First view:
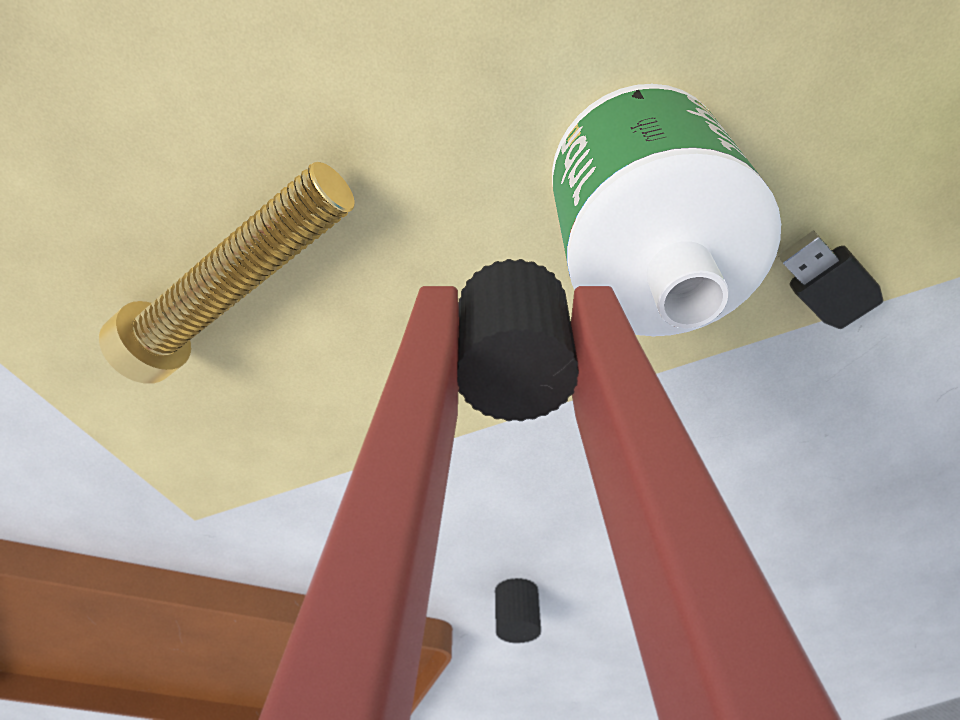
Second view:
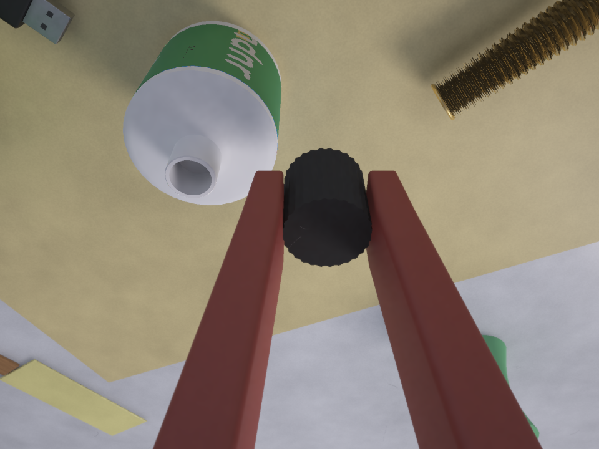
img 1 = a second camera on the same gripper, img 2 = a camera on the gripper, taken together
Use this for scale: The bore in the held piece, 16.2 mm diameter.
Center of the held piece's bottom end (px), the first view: (512, 305)
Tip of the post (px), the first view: (693, 301)
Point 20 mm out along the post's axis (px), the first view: (721, 364)
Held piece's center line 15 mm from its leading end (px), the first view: (515, 352)
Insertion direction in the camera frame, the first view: [0.00, -0.65, 0.76]
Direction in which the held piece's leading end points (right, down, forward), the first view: [0.00, -0.65, 0.76]
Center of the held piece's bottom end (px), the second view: (323, 182)
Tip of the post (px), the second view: (190, 178)
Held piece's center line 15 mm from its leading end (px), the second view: (326, 216)
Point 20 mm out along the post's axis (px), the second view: (176, 223)
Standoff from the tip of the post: 2 mm
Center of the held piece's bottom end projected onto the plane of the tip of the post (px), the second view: (323, 178)
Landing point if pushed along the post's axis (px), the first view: (512, 300)
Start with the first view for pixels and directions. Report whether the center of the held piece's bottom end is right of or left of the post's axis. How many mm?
35 mm left
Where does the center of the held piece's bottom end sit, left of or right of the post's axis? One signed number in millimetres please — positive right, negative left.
-35
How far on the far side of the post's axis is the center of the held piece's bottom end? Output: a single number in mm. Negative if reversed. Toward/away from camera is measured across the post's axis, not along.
-12
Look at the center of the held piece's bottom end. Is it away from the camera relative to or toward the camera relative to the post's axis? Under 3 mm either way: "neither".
Toward
